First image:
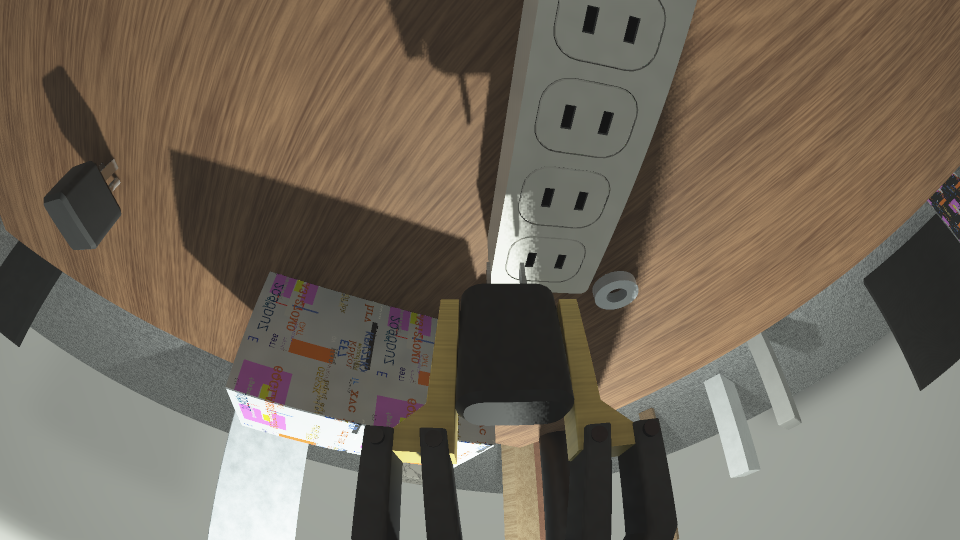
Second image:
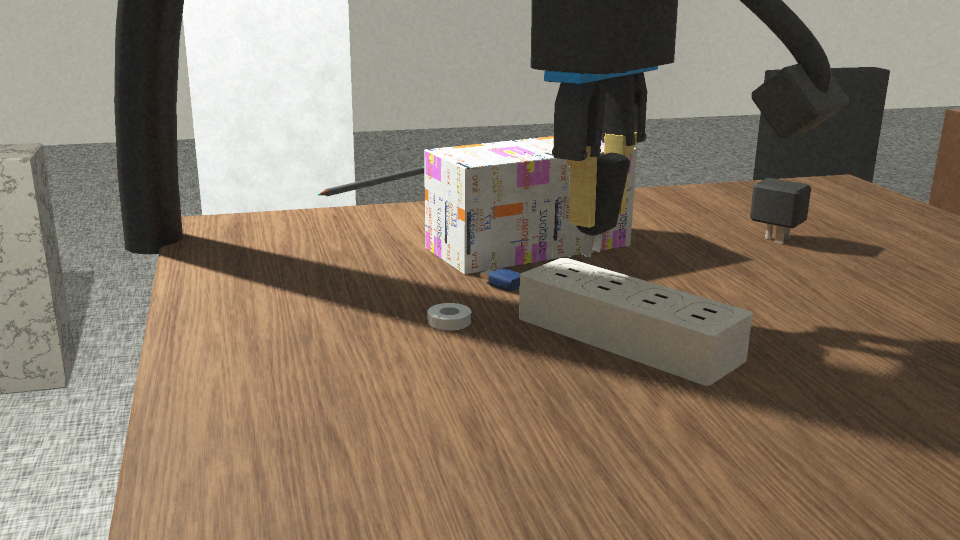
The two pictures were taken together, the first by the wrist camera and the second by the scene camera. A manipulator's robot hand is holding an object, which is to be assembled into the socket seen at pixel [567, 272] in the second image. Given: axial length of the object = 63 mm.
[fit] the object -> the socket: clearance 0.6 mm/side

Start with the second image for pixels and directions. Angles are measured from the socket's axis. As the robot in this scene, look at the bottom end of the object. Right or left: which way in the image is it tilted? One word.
left
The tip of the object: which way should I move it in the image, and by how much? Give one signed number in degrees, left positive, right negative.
-8°
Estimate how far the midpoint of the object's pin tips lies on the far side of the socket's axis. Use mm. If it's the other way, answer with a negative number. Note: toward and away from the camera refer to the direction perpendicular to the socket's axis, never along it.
+13
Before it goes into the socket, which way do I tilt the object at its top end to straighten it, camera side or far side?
Far side
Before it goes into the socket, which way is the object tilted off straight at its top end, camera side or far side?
Camera side
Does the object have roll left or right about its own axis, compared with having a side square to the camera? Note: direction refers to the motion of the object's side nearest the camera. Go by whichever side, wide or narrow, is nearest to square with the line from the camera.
left
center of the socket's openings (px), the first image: (545, 260)
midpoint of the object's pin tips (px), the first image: (504, 268)
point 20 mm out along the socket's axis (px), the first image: (552, 298)
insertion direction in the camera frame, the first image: [-0.02, -0.73, 0.68]
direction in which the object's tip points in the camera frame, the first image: [0.00, -0.62, 0.79]
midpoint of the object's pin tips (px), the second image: (590, 253)
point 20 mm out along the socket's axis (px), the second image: (569, 242)
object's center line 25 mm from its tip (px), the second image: (598, 216)
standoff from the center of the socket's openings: 9 mm
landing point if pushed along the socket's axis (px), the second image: (589, 266)
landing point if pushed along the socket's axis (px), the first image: (503, 251)
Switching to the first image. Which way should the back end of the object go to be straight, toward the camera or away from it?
Away from the camera, by 9°.
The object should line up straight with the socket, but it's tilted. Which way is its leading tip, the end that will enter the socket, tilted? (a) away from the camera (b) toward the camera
a
